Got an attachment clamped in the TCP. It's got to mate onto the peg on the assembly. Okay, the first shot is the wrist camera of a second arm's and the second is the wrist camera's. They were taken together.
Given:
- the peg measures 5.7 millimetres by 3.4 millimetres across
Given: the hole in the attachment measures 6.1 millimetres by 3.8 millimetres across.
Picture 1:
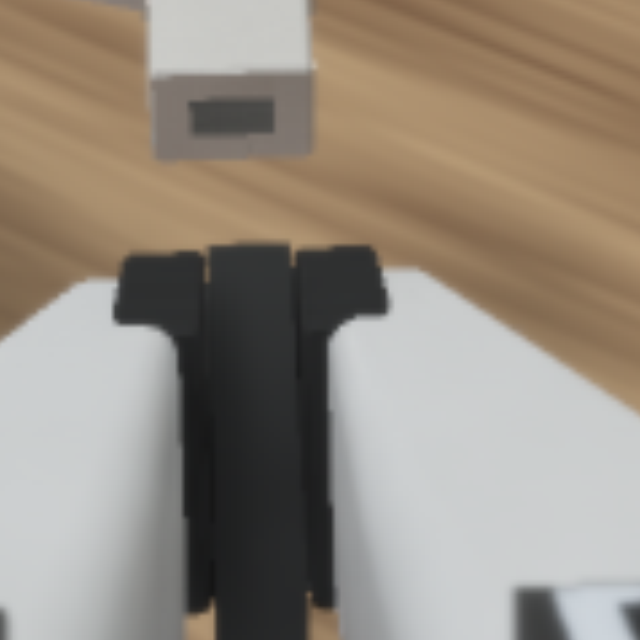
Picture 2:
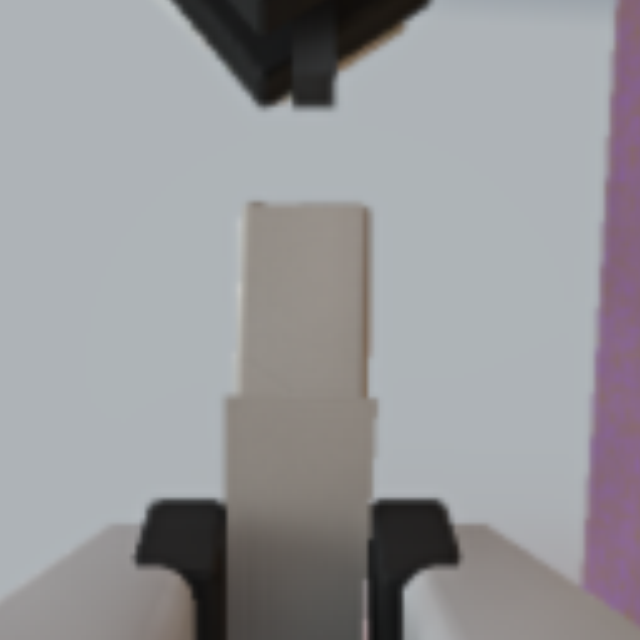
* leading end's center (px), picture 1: (232, 117)
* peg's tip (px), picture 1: (249, 259)
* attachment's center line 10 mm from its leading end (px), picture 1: (228, 21)
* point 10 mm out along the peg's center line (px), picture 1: (246, 156)
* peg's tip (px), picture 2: (314, 91)
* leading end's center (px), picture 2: (306, 238)
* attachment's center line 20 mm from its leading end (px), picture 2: (299, 484)
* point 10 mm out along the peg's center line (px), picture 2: (314, 204)
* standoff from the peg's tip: 13 mm
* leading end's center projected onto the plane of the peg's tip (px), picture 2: (305, 85)
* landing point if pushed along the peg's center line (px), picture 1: (236, 253)
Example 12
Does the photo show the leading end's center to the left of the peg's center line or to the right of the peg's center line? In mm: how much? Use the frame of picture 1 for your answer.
1 mm left
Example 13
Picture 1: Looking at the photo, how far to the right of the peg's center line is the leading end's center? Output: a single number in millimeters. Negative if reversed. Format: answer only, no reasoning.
-1
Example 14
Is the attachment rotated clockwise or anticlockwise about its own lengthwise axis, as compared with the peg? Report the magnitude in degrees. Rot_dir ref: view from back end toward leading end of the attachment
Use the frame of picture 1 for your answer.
0°
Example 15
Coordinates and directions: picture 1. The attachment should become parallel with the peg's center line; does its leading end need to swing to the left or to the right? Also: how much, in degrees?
0°
